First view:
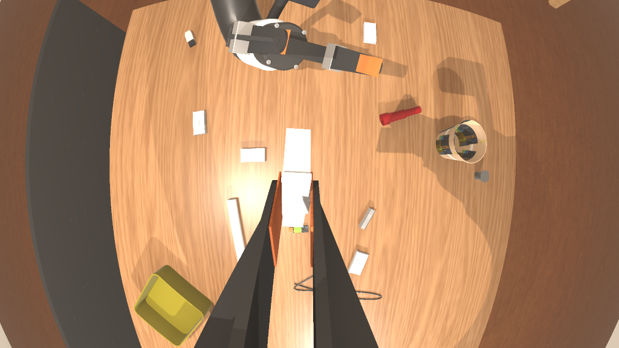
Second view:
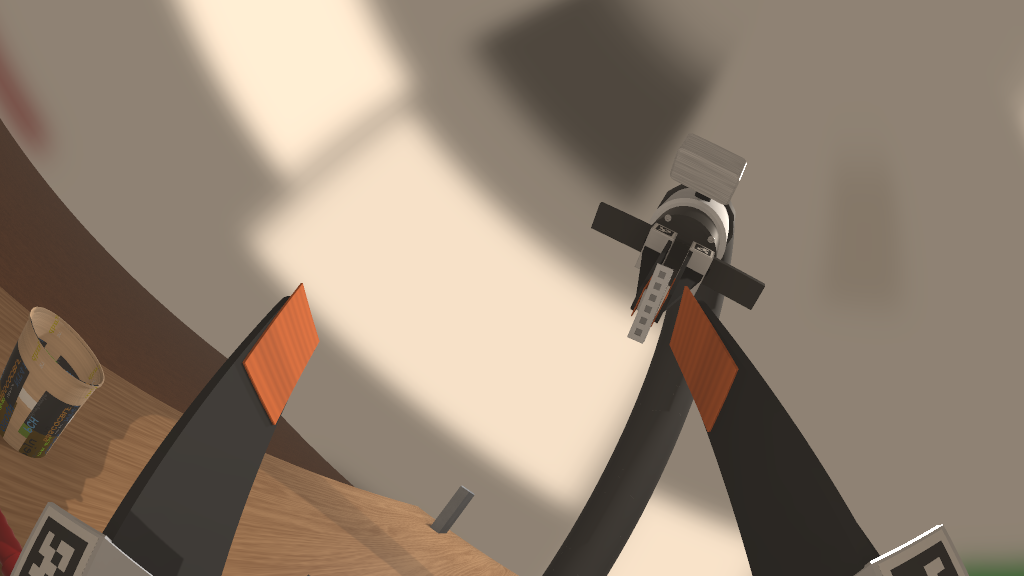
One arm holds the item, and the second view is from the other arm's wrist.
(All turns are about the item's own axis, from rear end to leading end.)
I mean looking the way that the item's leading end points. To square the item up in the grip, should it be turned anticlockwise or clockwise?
Anticlockwise
